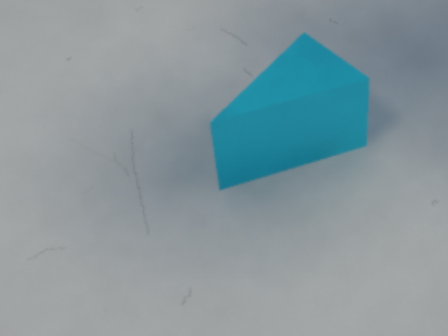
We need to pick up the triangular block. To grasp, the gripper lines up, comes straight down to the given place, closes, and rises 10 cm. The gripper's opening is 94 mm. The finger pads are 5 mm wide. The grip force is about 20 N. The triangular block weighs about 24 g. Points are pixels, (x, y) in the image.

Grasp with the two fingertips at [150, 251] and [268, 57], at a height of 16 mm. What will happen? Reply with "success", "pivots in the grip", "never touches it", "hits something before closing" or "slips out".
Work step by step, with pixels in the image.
Way in: clear.
The fingers overlap it by 14 mm from their tips.
They meet a corner or a slope.
That's too steep for friction to hold.
Answer: slips out
